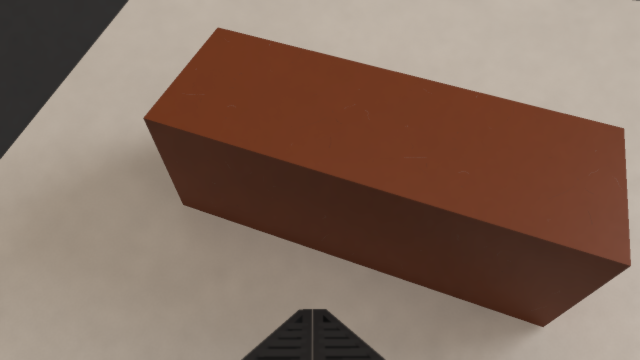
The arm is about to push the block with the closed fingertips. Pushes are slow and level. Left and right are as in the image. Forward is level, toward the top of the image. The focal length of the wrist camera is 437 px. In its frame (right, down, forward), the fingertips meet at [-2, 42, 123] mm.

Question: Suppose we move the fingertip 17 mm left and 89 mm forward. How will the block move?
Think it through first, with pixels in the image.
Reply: The push goes from [312, 327] to [273, 101].
In the image, it goes mostly up.
The center of mass is at [374, 171]. Projected to the push's height, it's at [377, 156].
The push's line passes left of the center of mass.
Pushing up, left of the center of mass, turns it clockwise.
Answer: It slides, and turns clockwise by about 30° (seen from above).
